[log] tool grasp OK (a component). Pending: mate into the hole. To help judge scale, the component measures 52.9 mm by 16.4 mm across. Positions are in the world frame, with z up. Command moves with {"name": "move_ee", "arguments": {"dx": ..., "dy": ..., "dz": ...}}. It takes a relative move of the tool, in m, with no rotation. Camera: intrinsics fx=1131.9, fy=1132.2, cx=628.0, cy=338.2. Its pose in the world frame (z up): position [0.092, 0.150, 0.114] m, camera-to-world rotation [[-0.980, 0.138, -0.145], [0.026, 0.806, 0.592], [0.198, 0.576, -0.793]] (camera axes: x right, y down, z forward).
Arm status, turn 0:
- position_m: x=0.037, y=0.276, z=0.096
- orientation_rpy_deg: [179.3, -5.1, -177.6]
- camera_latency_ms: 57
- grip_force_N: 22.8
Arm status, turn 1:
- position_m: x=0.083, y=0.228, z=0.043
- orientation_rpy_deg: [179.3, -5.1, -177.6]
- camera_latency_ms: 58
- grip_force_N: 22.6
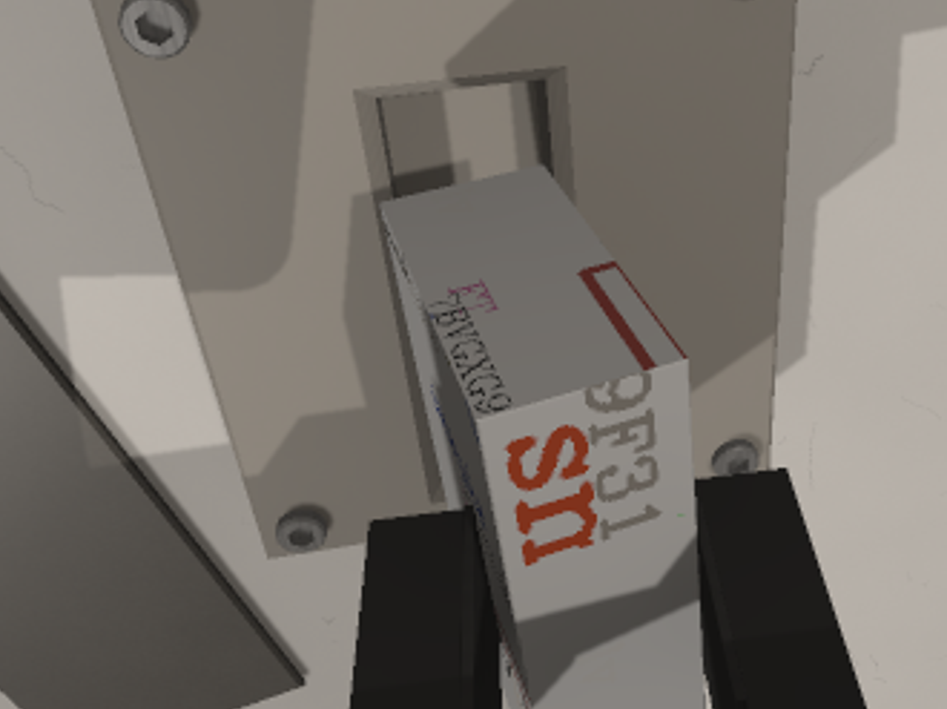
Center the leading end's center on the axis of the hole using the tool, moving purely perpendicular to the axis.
{"name": "move_ee", "arguments": {"dx": -0.001, "dy": -0.003, "dz": 0.000}}
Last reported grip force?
22.6 N
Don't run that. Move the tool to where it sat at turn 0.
{"name": "move_ee", "arguments": {"dx": -0.046, "dy": 0.048, "dz": 0.053}}
